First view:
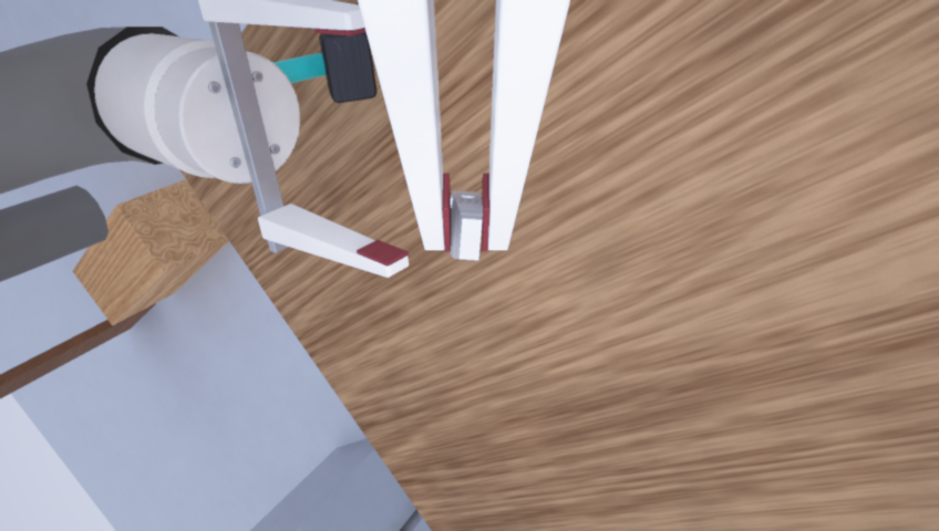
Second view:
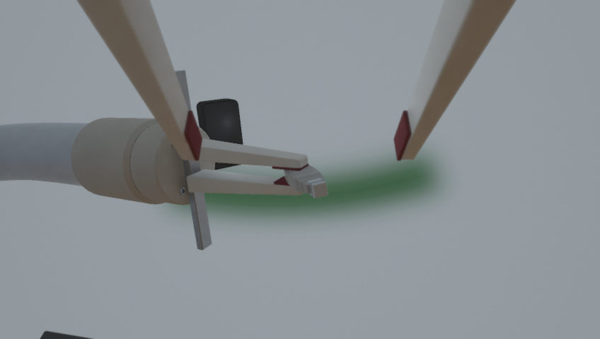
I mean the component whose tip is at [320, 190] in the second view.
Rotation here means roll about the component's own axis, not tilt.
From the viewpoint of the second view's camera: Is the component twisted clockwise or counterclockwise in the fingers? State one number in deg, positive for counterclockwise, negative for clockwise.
4.5
